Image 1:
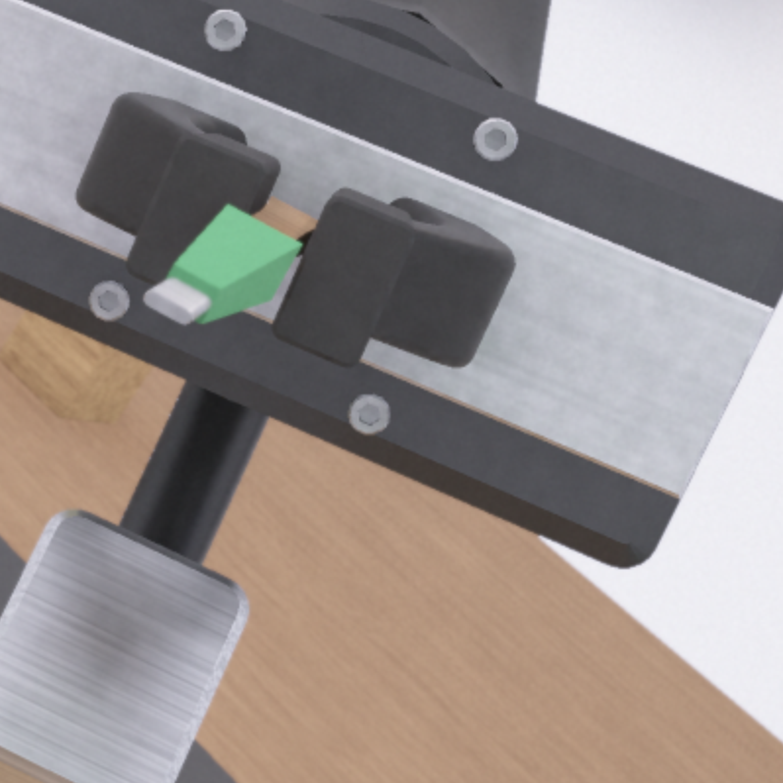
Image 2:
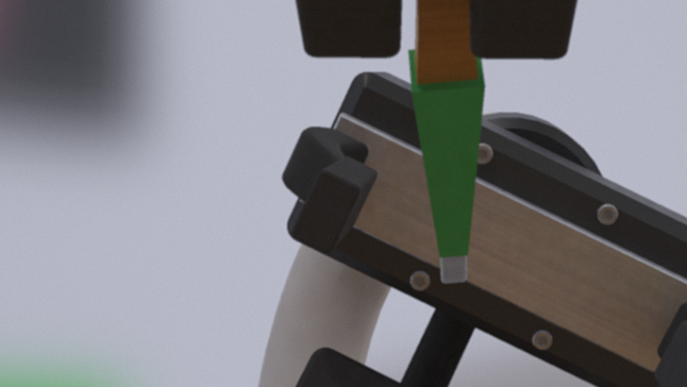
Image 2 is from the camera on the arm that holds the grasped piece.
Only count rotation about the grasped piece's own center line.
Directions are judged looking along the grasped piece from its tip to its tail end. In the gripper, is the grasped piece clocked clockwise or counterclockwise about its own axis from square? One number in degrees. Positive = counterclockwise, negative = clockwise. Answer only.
-5

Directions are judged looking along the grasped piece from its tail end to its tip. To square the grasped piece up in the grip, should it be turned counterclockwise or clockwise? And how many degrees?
Clockwise, 5°
